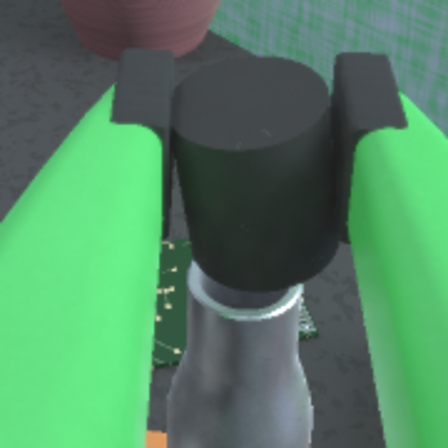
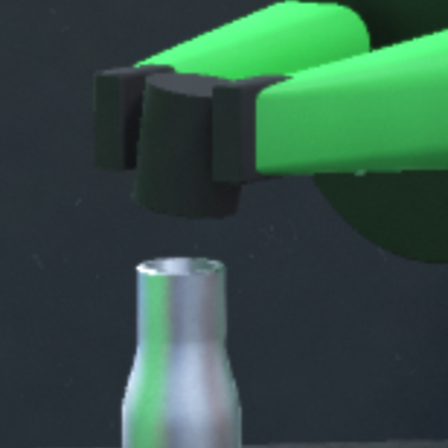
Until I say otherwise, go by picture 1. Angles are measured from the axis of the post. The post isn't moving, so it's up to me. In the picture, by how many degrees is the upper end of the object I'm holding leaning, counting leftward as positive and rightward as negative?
8°
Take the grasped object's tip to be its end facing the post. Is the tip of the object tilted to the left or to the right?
The tip is tilted to the right.
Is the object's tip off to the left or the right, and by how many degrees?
The right, 8°
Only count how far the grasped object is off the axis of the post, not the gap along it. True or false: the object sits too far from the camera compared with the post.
False
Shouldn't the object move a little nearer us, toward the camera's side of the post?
No
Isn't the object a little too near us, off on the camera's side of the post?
Yes
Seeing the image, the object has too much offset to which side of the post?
The right
